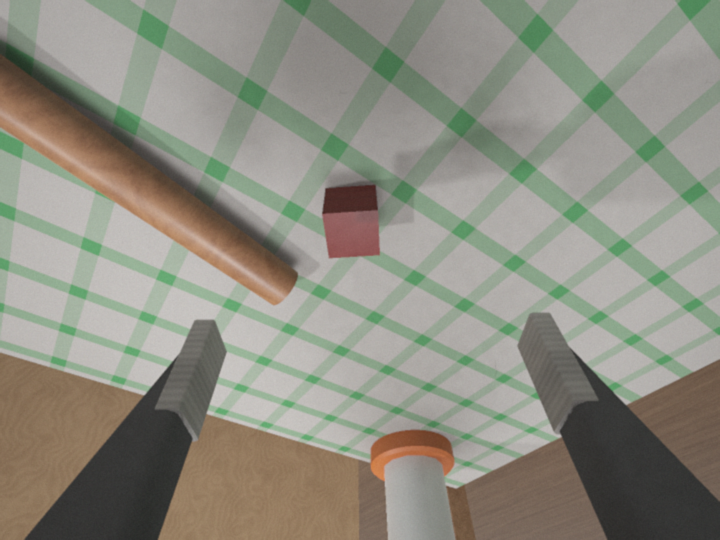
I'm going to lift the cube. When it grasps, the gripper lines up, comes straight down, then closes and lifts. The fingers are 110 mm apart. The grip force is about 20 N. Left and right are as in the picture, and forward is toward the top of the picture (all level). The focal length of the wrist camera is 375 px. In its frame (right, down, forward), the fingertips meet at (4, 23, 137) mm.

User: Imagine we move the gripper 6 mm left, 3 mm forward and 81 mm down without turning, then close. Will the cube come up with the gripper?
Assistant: Yes

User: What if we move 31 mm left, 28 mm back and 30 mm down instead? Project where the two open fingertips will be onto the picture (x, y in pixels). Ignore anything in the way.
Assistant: (187, 327) and (418, 322)

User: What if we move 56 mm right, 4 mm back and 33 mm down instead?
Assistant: (370, 283) and (619, 278)

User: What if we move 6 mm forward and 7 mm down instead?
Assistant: (223, 311) and (520, 305)

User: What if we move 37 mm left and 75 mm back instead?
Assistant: (181, 438) and (405, 433)
